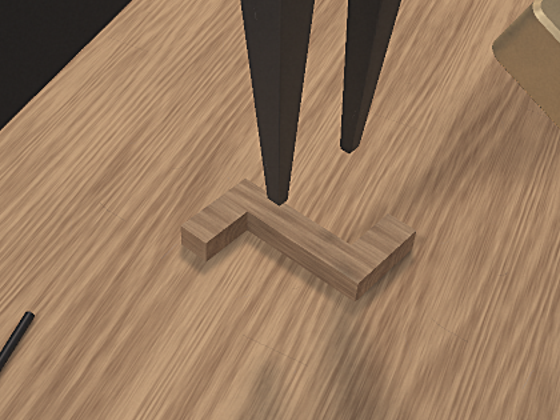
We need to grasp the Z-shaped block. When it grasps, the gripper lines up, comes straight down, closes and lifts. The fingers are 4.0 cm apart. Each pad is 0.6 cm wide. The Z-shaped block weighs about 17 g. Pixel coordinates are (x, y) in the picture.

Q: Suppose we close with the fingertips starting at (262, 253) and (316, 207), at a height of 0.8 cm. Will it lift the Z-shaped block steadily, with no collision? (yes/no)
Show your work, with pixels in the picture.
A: Way in: clear.
The fingers overlap it by 0.4 cm from their tips.
Width at the pads: 1.5 cm
Once gripped, the pads press on it head-on.
Weight: about 17 g
Center of mass: (297, 237), 0.5 cm horizontally from the middle of where it's gripped
The pads can hold that.
Answer: yes
